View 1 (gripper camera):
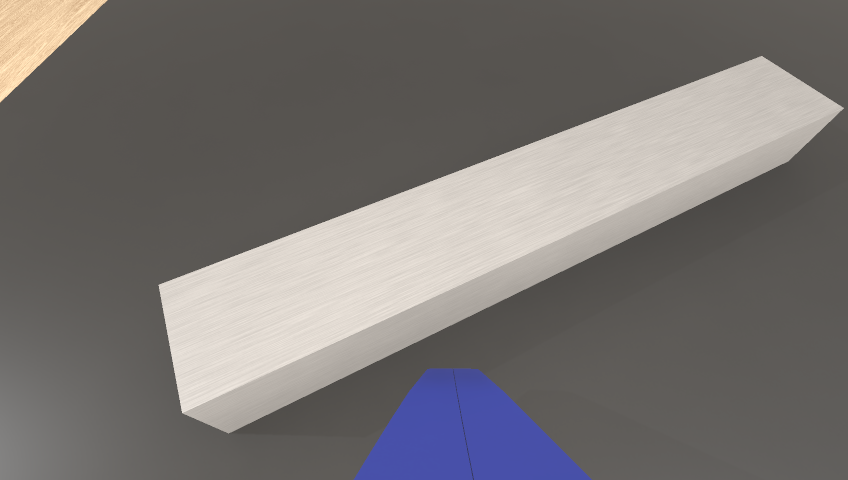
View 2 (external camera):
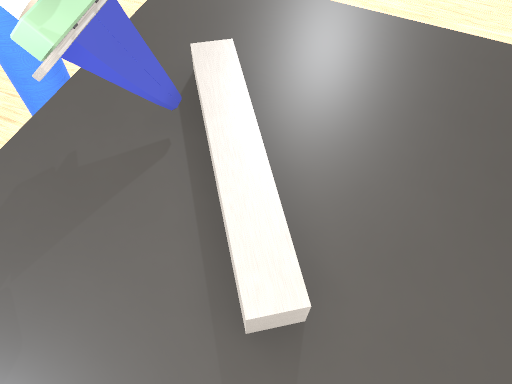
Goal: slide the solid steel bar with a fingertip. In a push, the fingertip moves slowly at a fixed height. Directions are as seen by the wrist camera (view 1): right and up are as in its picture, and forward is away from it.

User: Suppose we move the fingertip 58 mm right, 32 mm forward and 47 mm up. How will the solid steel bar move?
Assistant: It slides along with almost no turn.

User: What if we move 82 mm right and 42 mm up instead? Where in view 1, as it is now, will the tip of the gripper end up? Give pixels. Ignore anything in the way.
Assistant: (729, 234)

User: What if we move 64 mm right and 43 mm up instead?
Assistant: (667, 229)

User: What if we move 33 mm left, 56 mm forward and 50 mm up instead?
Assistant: (366, 218)

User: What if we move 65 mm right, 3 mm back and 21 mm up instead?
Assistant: (678, 307)
